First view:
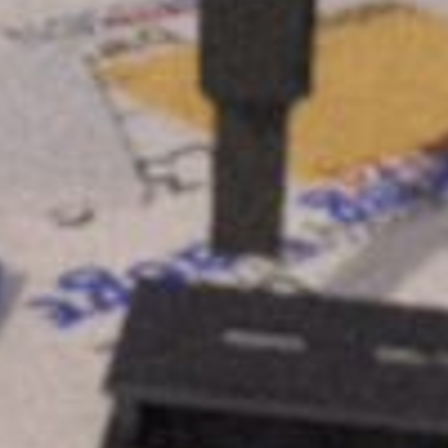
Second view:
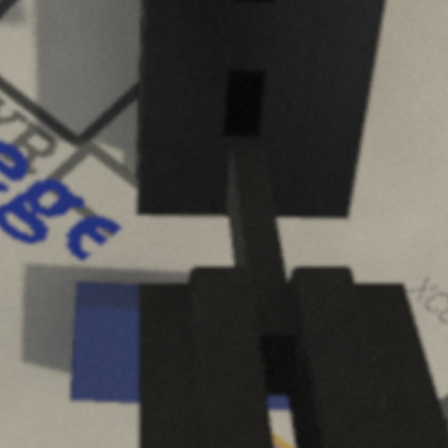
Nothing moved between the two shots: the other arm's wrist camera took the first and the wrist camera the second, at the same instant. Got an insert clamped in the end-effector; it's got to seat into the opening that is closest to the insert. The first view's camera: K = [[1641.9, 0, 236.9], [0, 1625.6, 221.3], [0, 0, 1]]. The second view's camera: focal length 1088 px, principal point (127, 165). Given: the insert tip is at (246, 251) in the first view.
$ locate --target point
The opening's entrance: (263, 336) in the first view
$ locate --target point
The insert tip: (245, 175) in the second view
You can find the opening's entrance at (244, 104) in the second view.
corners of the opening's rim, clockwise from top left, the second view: (228, 69), (266, 70), (259, 137), (222, 136)

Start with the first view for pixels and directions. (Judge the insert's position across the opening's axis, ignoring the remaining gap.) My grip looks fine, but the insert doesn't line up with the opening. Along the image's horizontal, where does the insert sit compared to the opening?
To the left of it.
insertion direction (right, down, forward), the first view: [-0.07, 0.90, 0.44]
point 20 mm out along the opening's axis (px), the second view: (257, 177)

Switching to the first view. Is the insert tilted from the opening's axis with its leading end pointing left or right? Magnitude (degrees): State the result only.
right, 2 degrees

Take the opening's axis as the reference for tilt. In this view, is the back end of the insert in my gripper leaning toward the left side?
Yes
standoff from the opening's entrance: 14 mm

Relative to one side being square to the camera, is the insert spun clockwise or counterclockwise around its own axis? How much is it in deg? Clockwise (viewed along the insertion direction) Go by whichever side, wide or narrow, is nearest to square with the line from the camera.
Hard to tell from this view: somewhere between 25 degrees clockwise and 4 degrees counterclockwise. A closer look or another angle would help.
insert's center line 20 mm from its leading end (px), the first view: (251, 131)
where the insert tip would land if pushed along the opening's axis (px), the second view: (236, 125)
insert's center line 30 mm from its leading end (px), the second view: (266, 319)
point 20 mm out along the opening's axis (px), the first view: (274, 221)
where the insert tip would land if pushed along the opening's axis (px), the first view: (239, 330)

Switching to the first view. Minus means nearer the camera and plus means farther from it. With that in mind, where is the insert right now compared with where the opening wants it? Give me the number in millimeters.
+1 mm

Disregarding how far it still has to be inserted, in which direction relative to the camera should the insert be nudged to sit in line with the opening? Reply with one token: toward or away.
toward
